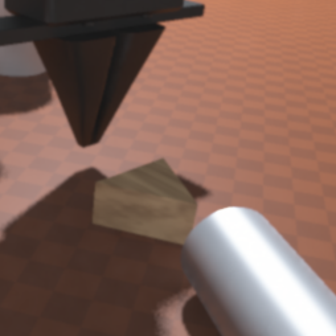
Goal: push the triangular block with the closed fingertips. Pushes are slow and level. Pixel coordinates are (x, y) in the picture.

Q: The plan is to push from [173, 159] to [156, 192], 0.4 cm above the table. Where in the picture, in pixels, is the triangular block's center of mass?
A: [149, 200]

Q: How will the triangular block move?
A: It slides along with almost no turn.
